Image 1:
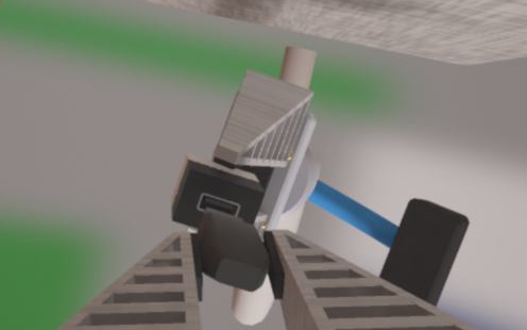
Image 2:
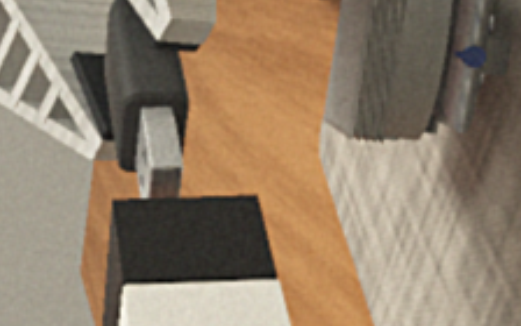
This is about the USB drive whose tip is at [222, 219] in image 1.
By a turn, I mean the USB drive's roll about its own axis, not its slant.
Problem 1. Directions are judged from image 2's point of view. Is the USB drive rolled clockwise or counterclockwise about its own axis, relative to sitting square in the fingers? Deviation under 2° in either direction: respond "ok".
Counterclockwise
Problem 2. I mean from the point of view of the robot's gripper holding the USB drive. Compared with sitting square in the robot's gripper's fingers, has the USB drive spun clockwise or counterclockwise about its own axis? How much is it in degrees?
19° clockwise
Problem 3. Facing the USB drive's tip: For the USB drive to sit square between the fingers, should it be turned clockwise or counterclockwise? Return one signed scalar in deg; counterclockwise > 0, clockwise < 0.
-19
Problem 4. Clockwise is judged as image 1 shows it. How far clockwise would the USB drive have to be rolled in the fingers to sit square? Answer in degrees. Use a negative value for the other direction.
-19
